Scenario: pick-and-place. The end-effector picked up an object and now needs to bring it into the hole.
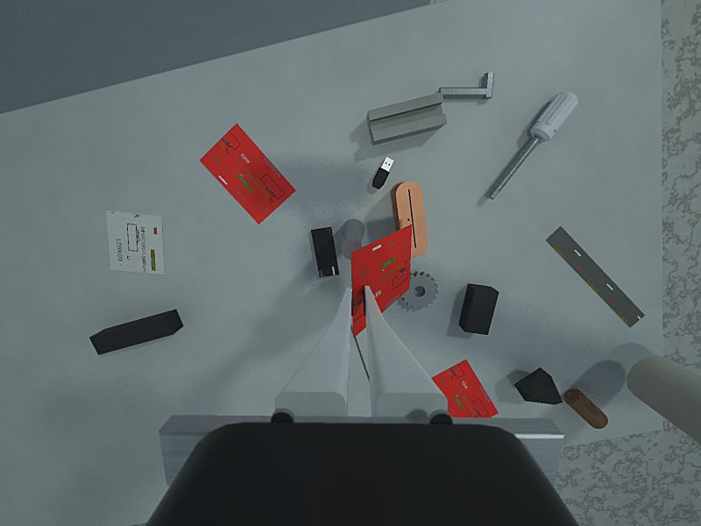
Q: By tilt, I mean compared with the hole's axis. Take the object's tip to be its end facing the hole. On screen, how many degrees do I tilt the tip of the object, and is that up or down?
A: 6°, down
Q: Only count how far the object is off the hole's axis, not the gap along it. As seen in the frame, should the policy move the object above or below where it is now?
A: Above
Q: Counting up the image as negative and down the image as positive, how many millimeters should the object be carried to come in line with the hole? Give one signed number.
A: -26.9 mm
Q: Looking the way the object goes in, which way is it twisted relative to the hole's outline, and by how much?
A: Clockwise, 9°
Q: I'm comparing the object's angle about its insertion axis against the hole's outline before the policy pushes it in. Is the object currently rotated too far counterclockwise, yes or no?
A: No.
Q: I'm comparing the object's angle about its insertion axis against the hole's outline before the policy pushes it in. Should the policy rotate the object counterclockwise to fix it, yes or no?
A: Yes.
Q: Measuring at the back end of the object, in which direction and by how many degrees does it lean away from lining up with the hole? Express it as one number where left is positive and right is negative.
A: +32°
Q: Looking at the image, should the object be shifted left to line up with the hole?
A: No
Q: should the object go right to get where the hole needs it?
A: yes
